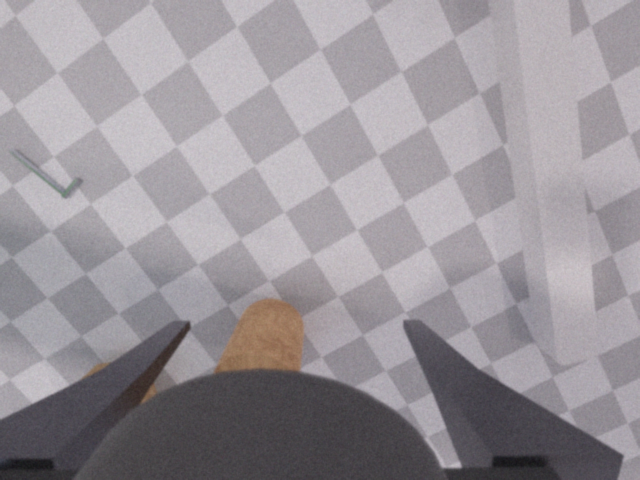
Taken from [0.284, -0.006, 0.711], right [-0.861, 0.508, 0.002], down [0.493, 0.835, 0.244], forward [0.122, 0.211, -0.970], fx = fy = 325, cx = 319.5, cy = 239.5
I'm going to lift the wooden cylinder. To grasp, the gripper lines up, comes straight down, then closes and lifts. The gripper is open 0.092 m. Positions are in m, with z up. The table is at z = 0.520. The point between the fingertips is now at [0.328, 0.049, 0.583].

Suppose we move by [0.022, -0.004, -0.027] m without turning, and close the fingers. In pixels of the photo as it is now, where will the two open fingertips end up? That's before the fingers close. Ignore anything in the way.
[171, 312] and [348, 311]

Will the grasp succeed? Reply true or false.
false

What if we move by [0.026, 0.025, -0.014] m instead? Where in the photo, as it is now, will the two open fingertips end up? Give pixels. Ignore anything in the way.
[188, 372] and [371, 371]
